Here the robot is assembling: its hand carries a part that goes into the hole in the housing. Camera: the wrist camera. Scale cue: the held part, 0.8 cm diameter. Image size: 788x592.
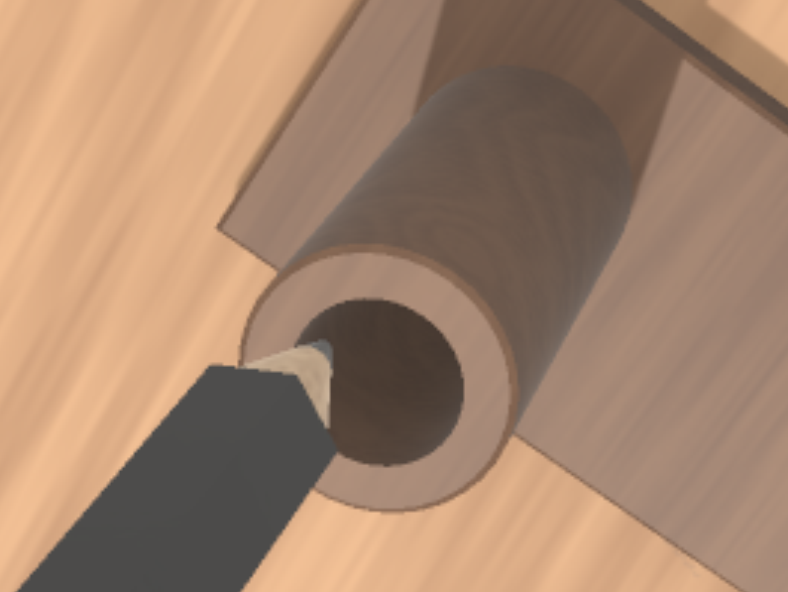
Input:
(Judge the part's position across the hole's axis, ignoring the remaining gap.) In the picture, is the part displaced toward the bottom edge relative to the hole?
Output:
No
